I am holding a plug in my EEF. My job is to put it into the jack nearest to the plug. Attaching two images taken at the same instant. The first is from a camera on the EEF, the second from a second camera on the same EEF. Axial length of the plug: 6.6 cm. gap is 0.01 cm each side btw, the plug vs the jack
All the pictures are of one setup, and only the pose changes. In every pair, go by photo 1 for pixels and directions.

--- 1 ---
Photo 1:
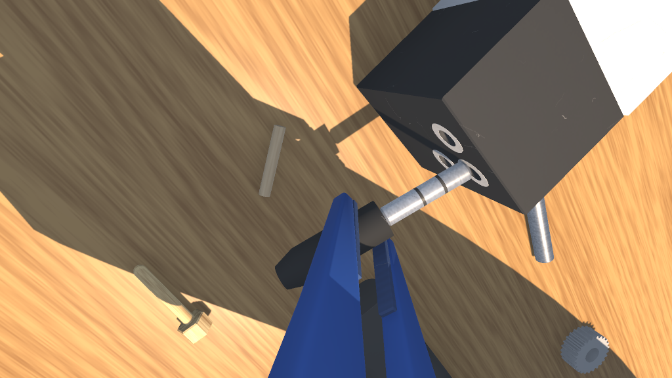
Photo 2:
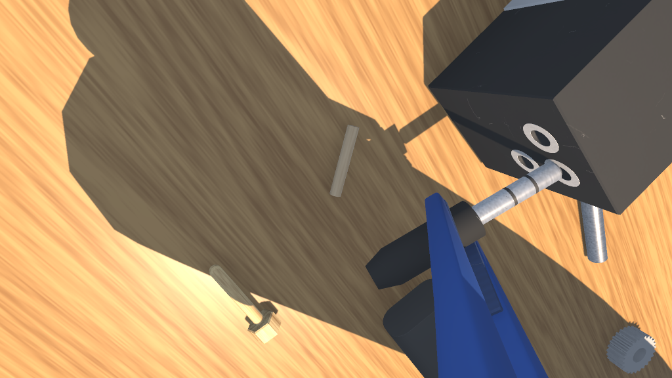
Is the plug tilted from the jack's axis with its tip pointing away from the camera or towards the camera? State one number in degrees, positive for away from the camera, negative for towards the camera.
3

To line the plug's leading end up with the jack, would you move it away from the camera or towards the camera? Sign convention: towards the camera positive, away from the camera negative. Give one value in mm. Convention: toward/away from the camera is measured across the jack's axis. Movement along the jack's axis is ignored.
-1.4
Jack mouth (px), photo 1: [472, 172]

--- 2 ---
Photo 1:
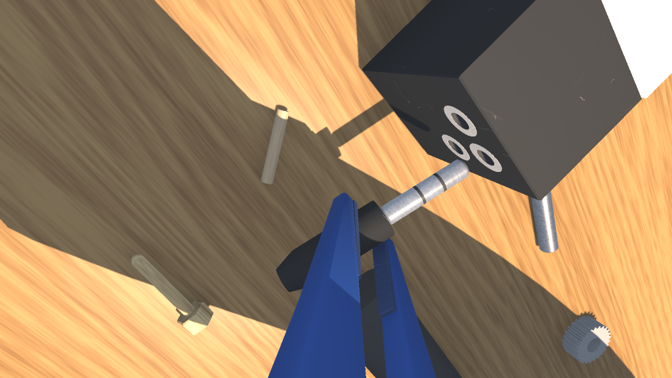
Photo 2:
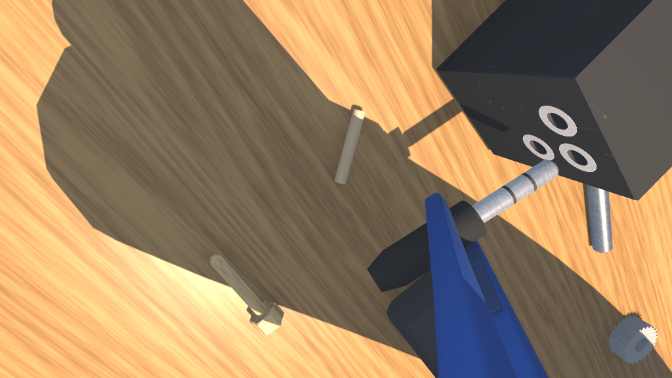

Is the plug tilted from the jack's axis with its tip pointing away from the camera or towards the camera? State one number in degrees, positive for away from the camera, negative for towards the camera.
5

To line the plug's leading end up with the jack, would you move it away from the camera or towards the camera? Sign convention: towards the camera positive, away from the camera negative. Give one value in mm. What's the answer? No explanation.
4.5
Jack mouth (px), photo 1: [485, 157]

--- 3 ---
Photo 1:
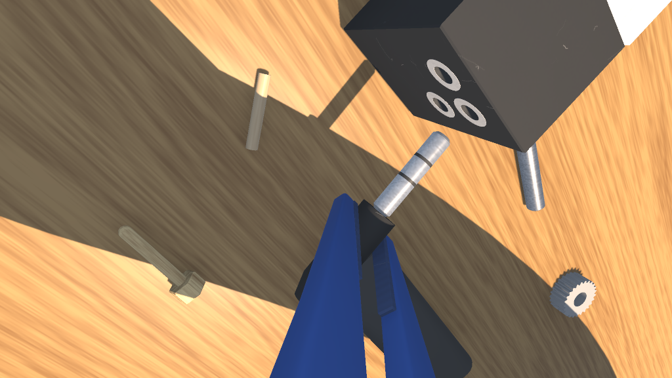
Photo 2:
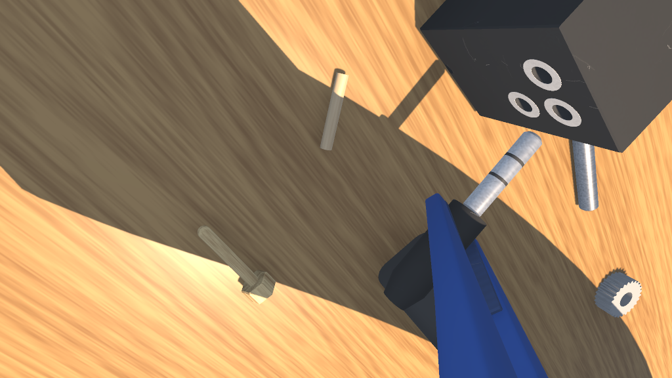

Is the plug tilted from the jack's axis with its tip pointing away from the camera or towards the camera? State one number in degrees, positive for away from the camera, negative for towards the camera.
-3

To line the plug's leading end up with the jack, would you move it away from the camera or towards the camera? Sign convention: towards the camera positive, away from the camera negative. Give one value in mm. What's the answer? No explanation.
1.3
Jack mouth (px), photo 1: [469, 112]
